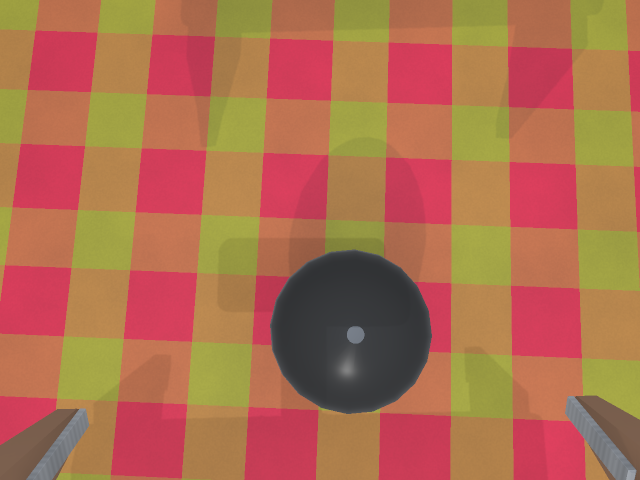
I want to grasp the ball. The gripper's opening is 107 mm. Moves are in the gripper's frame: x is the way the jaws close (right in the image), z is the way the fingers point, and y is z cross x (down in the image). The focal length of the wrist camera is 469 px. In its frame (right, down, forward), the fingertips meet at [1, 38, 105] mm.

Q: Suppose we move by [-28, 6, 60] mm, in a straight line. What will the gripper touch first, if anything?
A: The ball

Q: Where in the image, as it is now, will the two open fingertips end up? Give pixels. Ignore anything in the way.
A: [92, 321] and [397, 313]
